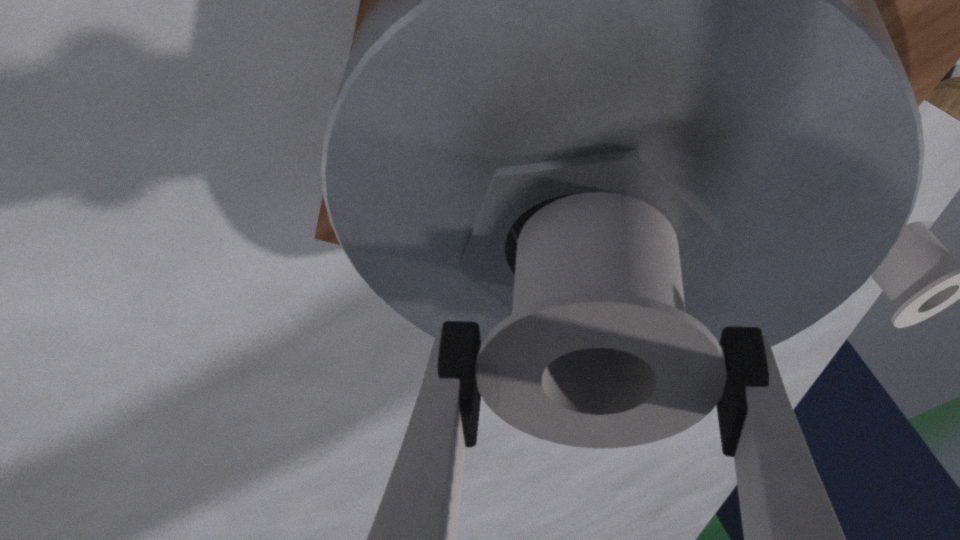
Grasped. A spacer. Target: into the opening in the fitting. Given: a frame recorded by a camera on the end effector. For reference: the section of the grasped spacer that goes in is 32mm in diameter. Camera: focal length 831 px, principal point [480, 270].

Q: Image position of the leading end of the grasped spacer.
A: [596, 251]
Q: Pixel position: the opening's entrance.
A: [585, 252]
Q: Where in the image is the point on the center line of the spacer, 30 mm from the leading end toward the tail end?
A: [598, 373]
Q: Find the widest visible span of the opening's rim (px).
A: 163 px
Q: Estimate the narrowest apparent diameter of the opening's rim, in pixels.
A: 111 px
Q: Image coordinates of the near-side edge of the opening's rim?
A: [584, 192]
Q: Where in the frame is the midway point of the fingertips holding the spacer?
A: [597, 348]
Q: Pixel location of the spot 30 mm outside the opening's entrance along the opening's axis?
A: [585, 375]
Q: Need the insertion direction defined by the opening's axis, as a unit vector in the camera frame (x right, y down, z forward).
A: [0.08, -0.74, 0.66]
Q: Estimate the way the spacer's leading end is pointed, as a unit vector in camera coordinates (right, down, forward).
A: [0.08, -0.73, 0.68]
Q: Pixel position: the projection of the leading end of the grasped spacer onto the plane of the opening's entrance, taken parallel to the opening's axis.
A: [596, 249]
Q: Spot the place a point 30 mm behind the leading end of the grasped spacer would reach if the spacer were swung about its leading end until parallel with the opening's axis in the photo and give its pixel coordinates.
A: [598, 375]
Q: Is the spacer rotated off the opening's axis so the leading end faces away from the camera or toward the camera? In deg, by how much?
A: away, 1.3°
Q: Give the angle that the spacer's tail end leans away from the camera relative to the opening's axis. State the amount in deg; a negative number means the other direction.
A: -1.3
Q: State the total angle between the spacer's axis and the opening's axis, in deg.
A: 1.3°
